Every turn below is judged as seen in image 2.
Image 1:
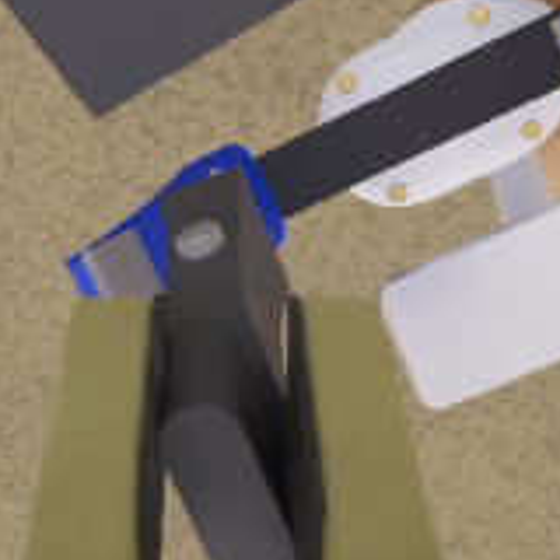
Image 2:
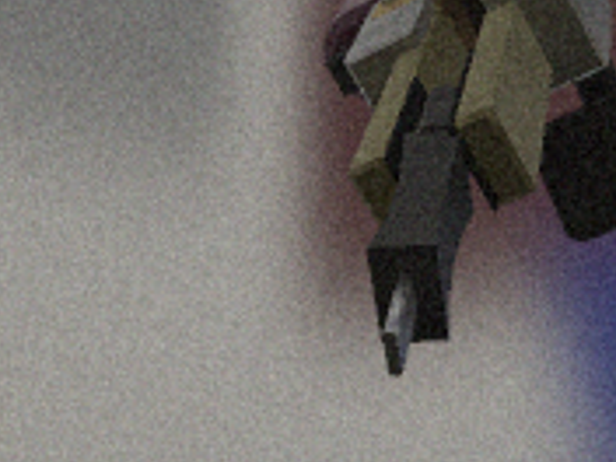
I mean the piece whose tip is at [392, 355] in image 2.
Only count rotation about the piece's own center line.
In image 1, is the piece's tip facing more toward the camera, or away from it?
away

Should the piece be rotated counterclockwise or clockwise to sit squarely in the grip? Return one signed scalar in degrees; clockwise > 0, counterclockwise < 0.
-21.7
